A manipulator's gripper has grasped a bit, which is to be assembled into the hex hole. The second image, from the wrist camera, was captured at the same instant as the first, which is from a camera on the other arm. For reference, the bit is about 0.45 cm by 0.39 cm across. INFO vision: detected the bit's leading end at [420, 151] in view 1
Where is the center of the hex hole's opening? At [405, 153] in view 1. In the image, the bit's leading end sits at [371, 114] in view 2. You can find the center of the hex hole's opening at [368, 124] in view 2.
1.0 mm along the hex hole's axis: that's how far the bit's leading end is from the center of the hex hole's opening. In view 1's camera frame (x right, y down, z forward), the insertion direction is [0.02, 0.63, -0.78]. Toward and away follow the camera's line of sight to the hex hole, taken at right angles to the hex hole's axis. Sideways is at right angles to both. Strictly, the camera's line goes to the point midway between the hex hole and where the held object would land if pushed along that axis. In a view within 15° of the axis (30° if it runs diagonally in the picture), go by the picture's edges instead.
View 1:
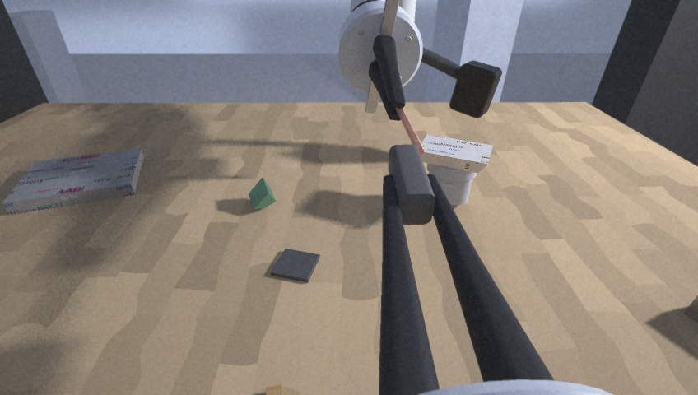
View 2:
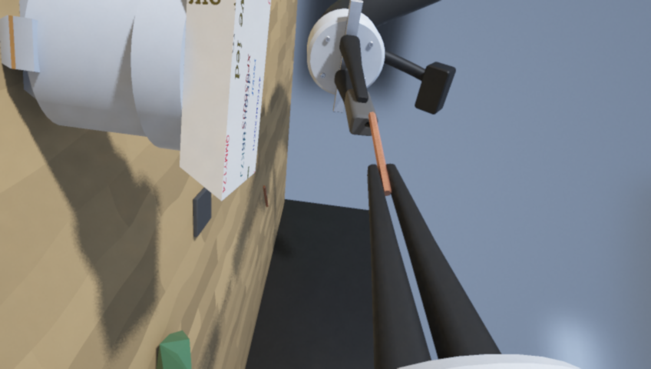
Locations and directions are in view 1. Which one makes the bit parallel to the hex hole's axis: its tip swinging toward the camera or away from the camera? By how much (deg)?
Away, 1°
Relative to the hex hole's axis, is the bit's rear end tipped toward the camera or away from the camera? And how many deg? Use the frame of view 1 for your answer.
Away, 1°
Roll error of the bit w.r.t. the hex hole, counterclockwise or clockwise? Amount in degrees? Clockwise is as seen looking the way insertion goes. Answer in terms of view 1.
Can't tell exactly from this view: somewhere between 8° clockwise and 25° counterclockwise. A closer look or another angle would help.
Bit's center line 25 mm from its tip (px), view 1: [410, 130]
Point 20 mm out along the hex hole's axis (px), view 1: [400, 134]
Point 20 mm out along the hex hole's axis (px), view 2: [372, 140]
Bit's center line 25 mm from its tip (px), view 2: [376, 136]
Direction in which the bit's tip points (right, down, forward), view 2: [0.02, -0.66, 0.75]
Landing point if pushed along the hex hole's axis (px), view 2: [371, 113]
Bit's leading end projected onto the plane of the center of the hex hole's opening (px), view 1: [421, 152]
